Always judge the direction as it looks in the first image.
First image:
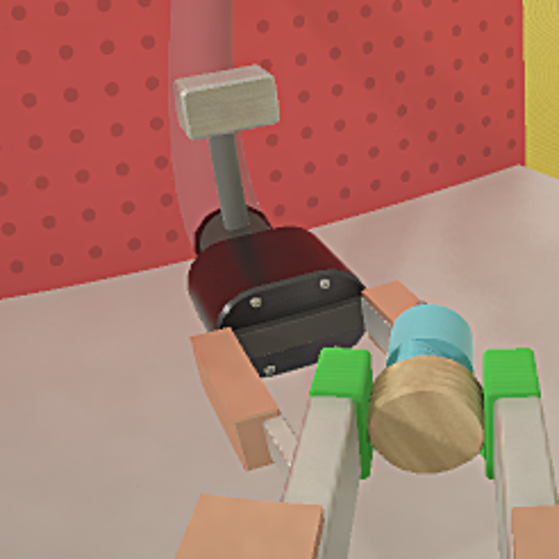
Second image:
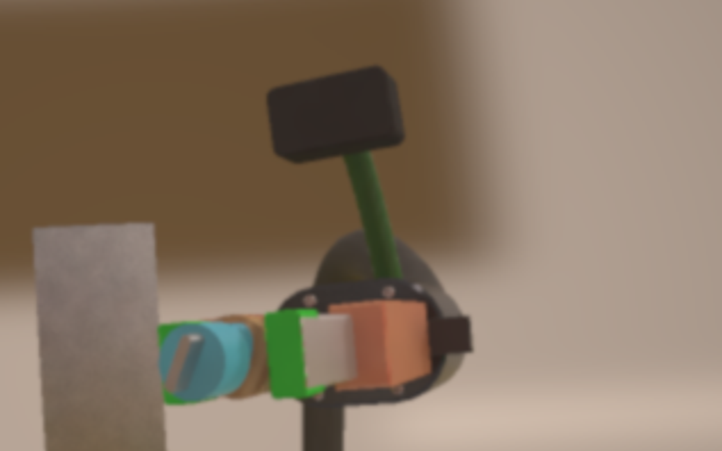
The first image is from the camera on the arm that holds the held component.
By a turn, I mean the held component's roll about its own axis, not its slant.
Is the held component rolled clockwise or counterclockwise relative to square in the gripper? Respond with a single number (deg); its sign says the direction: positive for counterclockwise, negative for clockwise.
27.8
